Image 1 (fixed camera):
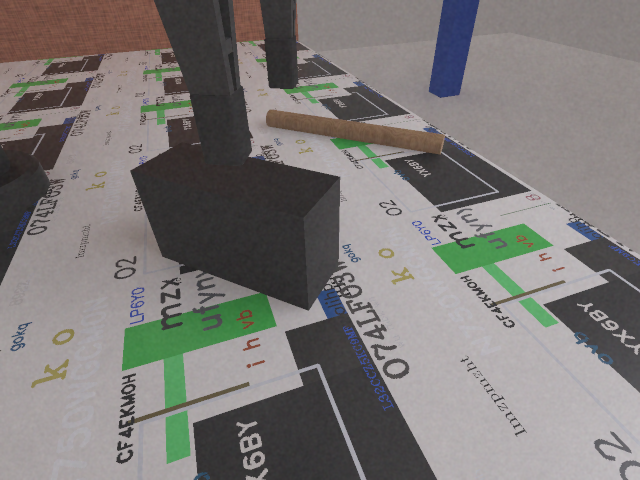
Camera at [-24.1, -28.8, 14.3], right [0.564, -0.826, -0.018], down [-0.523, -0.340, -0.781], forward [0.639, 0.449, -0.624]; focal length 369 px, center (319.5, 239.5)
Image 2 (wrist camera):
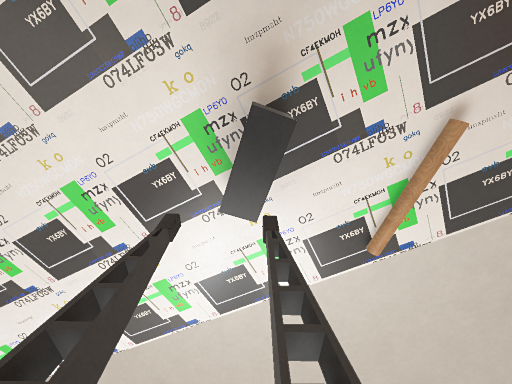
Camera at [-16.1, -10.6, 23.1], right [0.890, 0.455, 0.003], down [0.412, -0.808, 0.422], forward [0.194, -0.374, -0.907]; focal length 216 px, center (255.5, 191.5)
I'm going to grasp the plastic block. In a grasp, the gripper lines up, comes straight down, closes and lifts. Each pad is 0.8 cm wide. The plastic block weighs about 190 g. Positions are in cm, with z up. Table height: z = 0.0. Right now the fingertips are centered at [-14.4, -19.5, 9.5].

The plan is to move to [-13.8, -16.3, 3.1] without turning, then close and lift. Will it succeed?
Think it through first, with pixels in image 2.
Open fingertips: [217, 160] and [280, 162]
Their height above the table: 3.1 cm
Way in: clear.
The fingers overlap it by 2.6 cm from their tips.
Width at the pads: 4.1 cm
Once gripped, the pads press on it about 15° from head-on.
Weight: about 190 g
Center of mass: [254, 160], 0.1 cm horizontally from the middle of where it's gripped
The pads can hold that.
Answer: Yes.

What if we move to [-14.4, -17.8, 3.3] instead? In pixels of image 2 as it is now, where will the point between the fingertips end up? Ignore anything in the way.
[237, 172]
